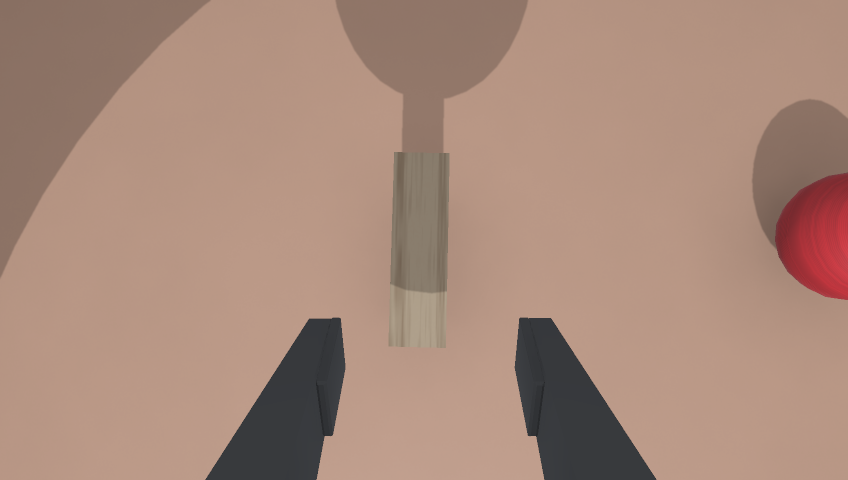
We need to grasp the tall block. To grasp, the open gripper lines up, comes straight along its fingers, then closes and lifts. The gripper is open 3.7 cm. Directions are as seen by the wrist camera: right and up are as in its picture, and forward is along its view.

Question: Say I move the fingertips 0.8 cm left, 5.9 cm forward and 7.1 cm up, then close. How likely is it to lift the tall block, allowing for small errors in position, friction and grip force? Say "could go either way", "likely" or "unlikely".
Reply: unlikely

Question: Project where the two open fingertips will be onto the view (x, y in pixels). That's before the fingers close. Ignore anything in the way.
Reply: [344, 86] and [460, 86]
